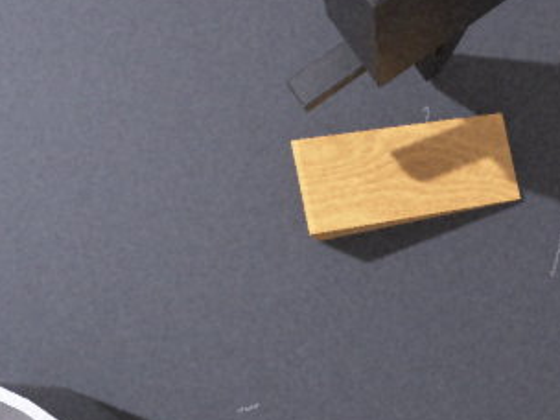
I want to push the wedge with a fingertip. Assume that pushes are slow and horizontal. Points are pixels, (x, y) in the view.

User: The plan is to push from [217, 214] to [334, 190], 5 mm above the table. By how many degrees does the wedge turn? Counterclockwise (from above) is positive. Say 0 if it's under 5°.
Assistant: 0

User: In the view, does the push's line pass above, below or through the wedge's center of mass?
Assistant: Through it

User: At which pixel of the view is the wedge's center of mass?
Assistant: [382, 179]

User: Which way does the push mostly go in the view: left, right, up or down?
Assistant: right
